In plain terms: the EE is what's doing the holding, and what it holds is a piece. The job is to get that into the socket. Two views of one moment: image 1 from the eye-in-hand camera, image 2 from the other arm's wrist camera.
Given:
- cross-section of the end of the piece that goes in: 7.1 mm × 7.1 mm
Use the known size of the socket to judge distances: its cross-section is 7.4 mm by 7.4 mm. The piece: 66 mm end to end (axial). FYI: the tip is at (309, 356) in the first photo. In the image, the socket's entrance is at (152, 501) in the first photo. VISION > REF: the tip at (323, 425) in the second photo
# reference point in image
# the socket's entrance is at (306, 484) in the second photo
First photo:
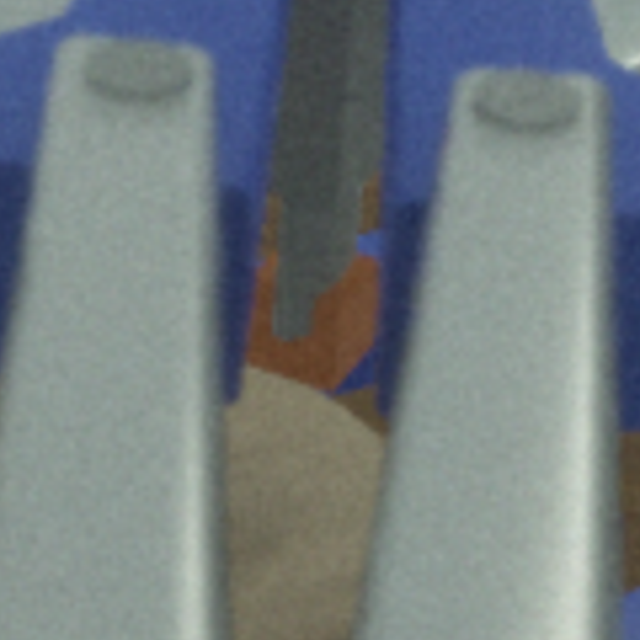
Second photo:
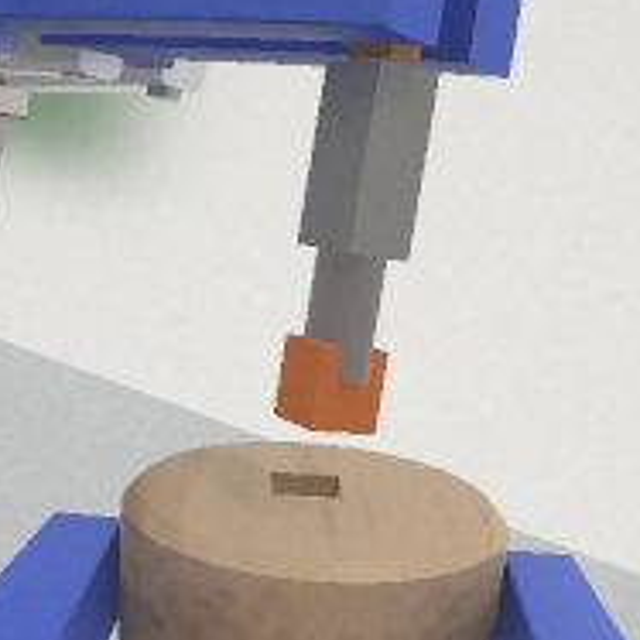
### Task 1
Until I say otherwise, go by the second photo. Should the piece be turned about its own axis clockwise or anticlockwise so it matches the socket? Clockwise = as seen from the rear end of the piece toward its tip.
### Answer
clockwise
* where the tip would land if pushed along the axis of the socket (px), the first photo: (284, 457)
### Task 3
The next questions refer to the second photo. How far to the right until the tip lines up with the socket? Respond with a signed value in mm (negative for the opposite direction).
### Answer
-1.2
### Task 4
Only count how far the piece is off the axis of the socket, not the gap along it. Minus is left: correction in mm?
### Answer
-1.2 mm
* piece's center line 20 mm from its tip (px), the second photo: (357, 214)
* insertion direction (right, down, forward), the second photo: [-0.09, 0.96, 0.26]
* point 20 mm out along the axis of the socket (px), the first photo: (199, 283)
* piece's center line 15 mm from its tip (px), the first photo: (322, 186)
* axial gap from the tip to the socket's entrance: 9.9 mm
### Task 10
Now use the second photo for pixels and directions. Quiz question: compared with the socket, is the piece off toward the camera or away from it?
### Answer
Toward it
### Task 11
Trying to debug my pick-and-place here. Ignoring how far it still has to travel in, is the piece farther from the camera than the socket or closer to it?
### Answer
Closer
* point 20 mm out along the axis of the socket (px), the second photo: (322, 297)
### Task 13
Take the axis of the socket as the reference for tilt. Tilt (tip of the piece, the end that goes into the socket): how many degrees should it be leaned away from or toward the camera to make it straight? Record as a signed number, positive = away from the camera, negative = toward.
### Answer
7°
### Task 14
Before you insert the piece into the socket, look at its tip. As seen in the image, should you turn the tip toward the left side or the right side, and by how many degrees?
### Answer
The right side, 4 degrees
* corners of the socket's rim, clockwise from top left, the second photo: (271, 471), (339, 476), (343, 498), (271, 493)
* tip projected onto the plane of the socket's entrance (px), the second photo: (315, 525)
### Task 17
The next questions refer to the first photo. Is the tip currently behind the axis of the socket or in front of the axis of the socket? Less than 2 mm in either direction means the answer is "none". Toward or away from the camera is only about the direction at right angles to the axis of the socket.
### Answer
behind
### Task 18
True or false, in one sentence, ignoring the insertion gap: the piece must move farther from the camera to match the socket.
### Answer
False, it must not move farther from the camera.
